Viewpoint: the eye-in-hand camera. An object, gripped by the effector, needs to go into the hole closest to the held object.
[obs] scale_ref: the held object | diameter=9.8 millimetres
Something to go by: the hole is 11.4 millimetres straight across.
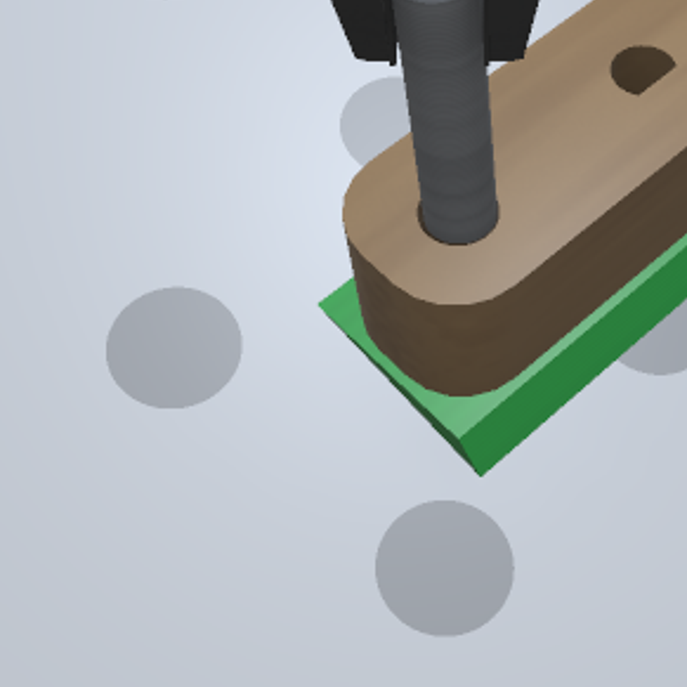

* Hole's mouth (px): (458, 211)
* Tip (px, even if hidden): (460, 218)
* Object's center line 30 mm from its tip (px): (442, 47)
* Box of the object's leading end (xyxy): [429, 195, 491, 242]
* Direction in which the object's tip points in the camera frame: [0.04, 0.55, 0.83]
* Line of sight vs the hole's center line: 37°
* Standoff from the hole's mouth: 0.0037 m
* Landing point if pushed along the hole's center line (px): (462, 234)
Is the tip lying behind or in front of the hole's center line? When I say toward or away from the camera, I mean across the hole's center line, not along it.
In front
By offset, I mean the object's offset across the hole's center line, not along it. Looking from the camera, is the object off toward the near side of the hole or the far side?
Near side
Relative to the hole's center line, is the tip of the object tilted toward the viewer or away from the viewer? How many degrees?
Toward, 4°
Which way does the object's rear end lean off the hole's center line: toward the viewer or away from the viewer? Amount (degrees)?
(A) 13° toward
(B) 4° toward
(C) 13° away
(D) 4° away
D
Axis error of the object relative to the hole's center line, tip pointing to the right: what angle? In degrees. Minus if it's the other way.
2
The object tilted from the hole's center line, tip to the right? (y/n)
Yes
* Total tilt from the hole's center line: 4°
